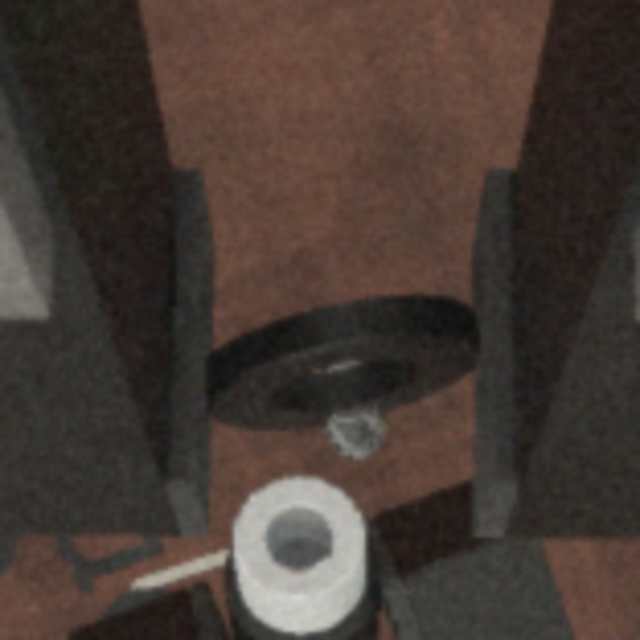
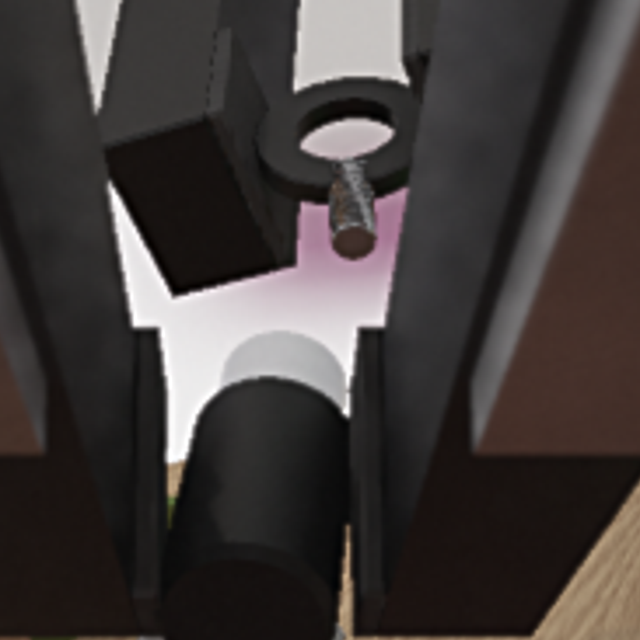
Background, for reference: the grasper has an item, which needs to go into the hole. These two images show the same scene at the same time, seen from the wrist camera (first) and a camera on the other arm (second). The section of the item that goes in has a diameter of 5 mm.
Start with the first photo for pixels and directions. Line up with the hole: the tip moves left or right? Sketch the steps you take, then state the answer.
Tip at (357, 429), hole at (298, 536)
Gap along the axis ≈ 24.1 mm
Pushed straight in, it lands at (358, 537)
Its miss has a component of 59.4 px right
Scale that way ≈ 10.93 px/mm
Offset = 59.4 / 10.93 = 5.4 mm
Answer: left
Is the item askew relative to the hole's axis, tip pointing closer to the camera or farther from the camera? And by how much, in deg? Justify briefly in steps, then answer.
Tip at (357, 429)
20 mm back along its center line: (341, 362)
If it were straight, that would be at (356, 317)
The difference has a component of 42.4 px closer to the camera
At about 12.27 px/mm, that's 42.4 / 12.27 = 3.5 mm
Its rear end leans asin(3.5 / 20) = 10° that way, so its tip points farther from the camera
Answer: farther, 10 deg
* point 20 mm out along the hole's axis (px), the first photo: (291, 448)
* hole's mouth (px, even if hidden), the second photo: (284, 382)
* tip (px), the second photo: (353, 243)
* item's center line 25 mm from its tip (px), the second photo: (344, 108)
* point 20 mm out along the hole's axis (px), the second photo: (302, 277)
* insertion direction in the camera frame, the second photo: [-0.10, 0.61, -0.79]
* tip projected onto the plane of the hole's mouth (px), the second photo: (337, 367)
